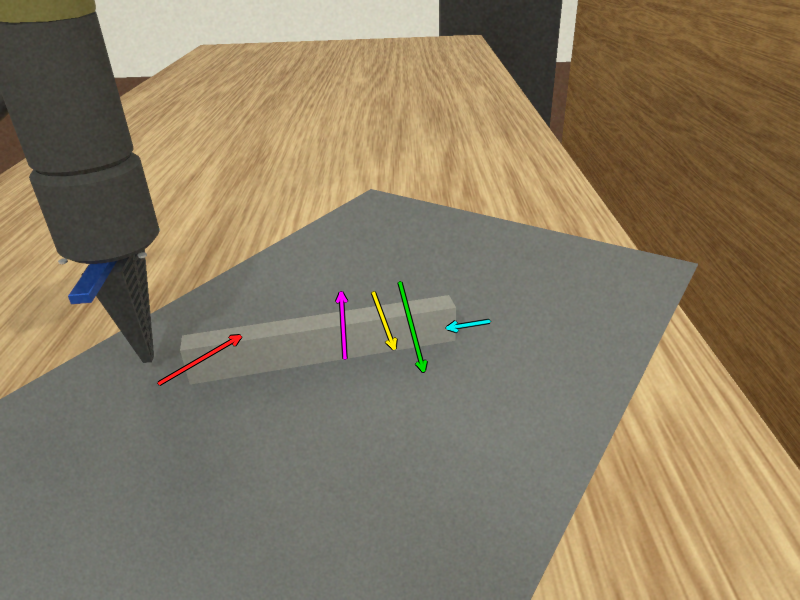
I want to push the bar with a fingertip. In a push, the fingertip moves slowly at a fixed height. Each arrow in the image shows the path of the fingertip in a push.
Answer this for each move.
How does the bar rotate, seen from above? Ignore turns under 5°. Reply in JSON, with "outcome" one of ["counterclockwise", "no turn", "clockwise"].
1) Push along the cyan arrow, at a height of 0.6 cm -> {"outcome": "no turn"}
